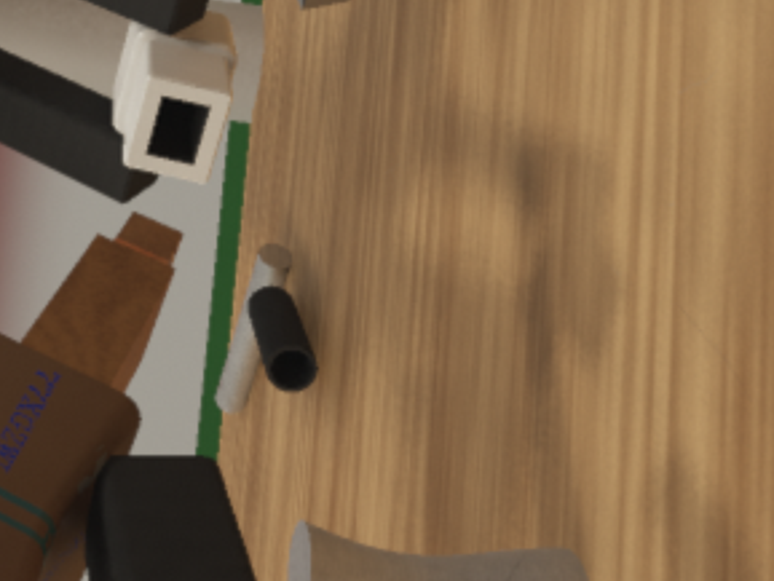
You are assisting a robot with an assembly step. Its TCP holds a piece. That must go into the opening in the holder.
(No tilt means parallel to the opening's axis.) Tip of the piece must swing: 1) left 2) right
1
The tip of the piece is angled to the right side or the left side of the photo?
It is angled to the right side.
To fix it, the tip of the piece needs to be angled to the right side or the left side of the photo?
It needs to be angled to the left side.
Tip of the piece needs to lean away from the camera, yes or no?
No
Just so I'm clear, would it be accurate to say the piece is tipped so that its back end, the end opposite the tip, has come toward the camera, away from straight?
Yes
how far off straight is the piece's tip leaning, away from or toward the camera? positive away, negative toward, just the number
+5°
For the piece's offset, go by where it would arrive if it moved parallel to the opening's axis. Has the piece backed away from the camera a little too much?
Yes
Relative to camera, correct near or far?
Near
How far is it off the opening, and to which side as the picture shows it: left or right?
4.5 mm to the left
